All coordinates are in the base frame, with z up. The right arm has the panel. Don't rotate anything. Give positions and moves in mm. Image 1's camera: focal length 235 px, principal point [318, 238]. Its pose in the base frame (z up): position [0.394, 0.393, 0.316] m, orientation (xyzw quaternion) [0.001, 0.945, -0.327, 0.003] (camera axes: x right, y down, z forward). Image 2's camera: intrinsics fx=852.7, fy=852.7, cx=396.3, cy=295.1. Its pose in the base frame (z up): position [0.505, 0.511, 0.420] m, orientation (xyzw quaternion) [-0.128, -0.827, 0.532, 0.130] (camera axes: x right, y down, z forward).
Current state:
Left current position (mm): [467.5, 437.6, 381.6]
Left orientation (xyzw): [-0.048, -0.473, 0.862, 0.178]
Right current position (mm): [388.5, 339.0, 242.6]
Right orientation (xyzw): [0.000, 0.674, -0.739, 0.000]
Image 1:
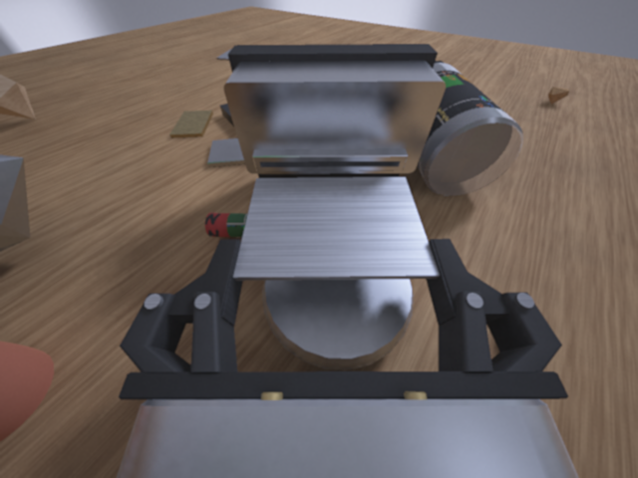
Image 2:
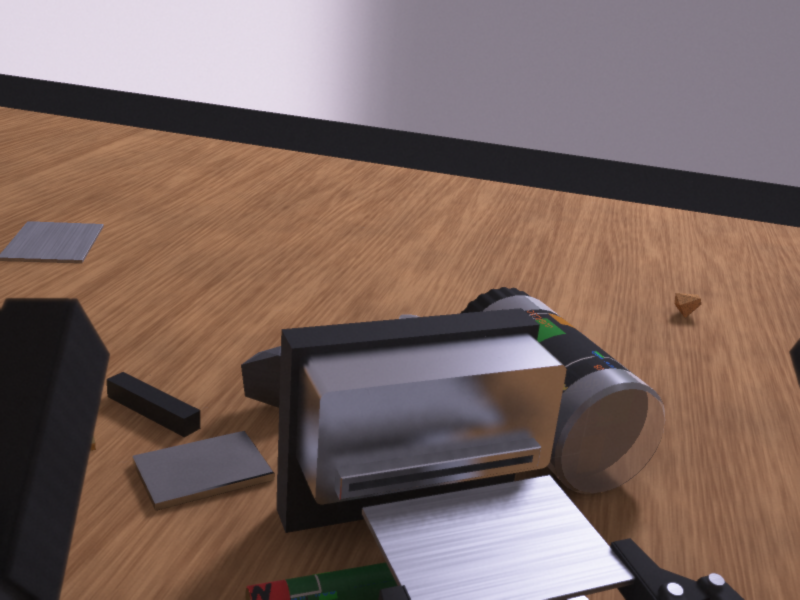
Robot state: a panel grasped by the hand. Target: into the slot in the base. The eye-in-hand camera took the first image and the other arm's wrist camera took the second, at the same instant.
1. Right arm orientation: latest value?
[0.000, 0.674, -0.739, 0.000]
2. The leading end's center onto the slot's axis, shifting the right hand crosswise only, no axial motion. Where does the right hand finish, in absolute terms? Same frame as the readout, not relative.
[388.5, 339.0, 242.5]
